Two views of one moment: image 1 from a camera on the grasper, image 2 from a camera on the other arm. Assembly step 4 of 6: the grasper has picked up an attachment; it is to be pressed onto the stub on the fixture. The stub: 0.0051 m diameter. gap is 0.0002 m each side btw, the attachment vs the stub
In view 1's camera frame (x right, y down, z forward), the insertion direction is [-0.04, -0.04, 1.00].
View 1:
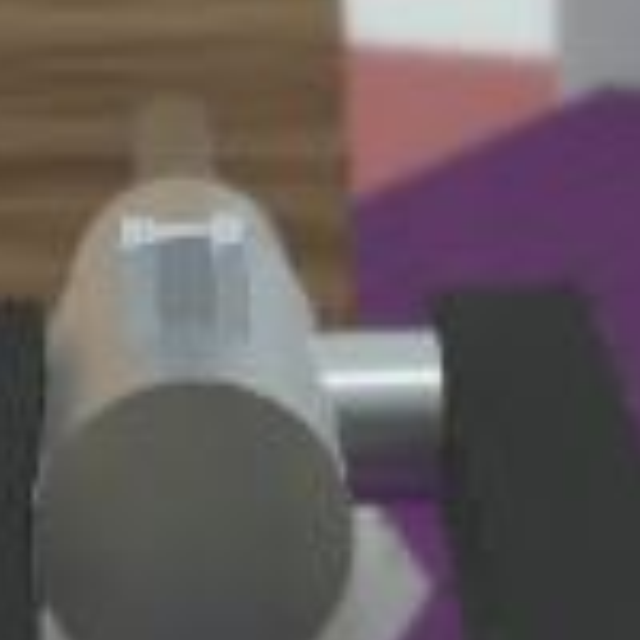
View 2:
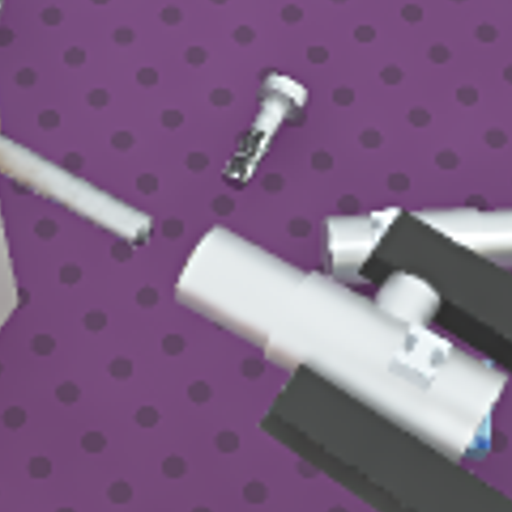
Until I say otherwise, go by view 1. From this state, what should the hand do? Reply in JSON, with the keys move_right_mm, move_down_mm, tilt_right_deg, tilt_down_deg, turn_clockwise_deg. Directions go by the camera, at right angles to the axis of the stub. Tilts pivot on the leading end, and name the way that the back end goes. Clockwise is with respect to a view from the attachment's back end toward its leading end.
{"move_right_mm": 0.1, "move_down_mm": 0.1, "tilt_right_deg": 0, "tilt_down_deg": 0, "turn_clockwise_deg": 0}
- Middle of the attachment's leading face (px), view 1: [180, 282]
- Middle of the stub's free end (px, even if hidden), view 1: [180, 250]
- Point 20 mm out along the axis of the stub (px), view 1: [186, 336]
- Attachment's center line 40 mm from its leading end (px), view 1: [191, 491]
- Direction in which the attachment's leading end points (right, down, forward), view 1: [-0.03, -0.04, 1.00]
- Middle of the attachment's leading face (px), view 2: [197, 262]
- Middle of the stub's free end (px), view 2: [149, 235]
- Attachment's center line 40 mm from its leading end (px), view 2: [438, 397]
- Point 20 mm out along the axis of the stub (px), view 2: [265, 300]
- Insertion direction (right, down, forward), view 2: [-0.84, -0.50, 0.20]
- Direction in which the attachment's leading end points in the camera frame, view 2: [-0.84, -0.50, 0.21]
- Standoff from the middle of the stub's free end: 8.4 mm
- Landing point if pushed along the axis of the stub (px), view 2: [148, 235]
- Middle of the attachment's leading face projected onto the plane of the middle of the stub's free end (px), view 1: [178, 248]
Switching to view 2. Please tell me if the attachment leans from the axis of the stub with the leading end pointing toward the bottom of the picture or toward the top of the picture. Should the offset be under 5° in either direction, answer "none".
none
